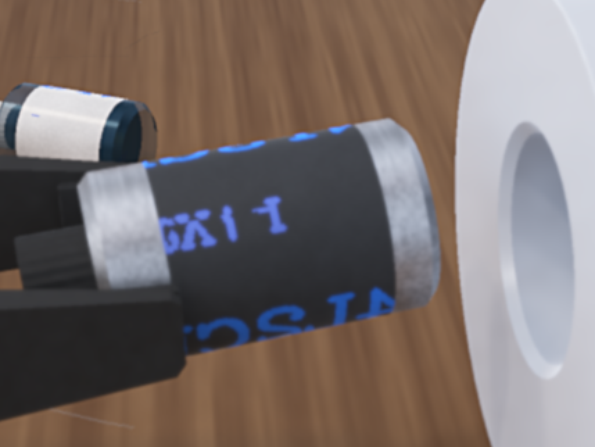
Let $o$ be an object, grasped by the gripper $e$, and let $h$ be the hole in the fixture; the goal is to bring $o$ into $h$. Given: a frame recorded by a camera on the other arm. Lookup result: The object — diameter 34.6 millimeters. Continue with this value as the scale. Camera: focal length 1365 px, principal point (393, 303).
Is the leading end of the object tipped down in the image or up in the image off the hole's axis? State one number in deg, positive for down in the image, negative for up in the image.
-6
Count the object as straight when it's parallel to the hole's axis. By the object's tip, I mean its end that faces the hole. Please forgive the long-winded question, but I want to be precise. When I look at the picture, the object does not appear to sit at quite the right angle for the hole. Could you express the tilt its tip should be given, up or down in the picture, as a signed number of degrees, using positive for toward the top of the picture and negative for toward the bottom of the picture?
-6°
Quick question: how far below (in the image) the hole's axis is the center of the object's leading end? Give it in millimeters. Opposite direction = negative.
-9
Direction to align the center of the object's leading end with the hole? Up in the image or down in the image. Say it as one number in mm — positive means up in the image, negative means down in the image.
-9
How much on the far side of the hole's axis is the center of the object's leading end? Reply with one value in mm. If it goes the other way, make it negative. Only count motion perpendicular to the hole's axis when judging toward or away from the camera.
+14
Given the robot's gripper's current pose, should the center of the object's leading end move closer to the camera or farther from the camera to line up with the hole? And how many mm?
closer, 14 mm
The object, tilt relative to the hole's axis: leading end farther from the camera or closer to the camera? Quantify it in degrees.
farther, 1°
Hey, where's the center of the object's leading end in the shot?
(414, 211)
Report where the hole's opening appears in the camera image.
(533, 250)
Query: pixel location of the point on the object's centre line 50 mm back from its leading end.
(140, 264)
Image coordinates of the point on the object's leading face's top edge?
(398, 128)
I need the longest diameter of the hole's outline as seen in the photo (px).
235 px
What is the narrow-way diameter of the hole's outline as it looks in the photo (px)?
67 px
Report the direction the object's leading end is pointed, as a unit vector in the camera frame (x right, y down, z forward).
[0.96, -0.20, 0.20]
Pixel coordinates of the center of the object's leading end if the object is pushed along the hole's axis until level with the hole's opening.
(506, 203)
